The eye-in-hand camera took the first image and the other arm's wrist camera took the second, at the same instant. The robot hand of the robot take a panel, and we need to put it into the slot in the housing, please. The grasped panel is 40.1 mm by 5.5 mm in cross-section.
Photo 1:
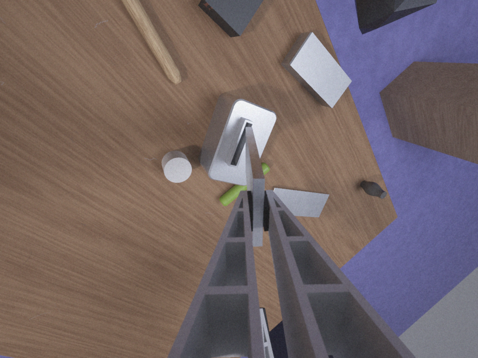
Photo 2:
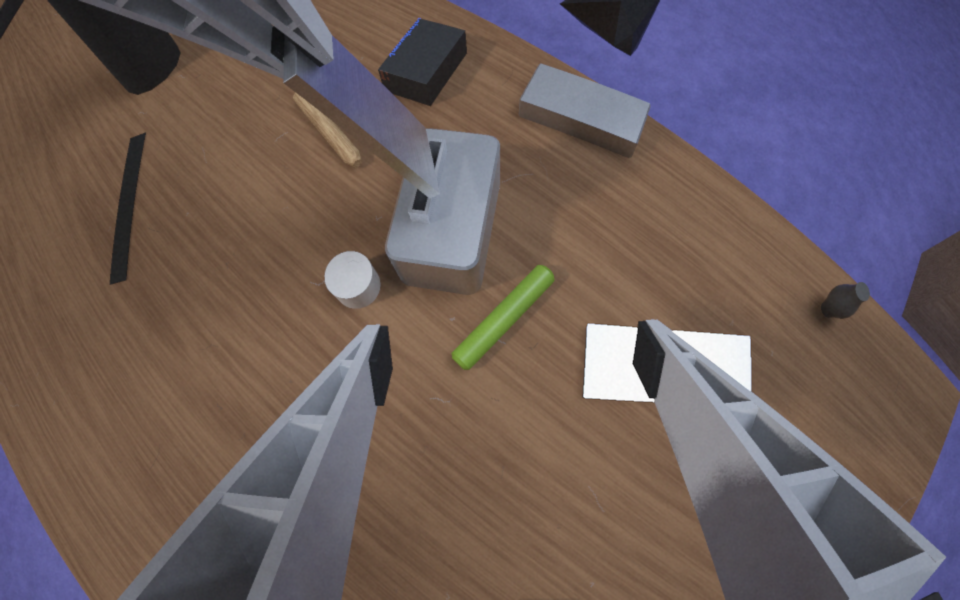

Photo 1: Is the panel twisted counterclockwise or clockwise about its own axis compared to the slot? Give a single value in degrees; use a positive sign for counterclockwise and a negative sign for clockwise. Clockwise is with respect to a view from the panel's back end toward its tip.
23

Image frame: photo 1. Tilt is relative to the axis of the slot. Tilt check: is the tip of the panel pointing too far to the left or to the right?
right

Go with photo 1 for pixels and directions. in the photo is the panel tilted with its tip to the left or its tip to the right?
right

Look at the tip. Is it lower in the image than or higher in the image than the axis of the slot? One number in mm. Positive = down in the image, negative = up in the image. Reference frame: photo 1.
0.9

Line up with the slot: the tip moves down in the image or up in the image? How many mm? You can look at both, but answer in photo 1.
Up, 0.9 mm
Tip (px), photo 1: (248, 150)
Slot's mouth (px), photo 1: (241, 144)
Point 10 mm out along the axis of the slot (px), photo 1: (245, 148)
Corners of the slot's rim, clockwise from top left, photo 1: (246, 121), (252, 124), (236, 166), (230, 164)
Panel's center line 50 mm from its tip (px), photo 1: (252, 173)
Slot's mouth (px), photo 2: (427, 174)
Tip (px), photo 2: (427, 161)
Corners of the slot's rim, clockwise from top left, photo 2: (429, 140), (441, 142), (424, 211), (411, 209)
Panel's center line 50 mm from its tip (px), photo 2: (369, 109)
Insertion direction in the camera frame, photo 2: [0.03, 0.28, 0.96]
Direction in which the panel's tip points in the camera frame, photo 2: [0.39, 0.21, 0.90]
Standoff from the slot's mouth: 12.7 mm
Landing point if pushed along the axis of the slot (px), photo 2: (430, 175)
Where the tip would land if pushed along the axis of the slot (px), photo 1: (243, 145)
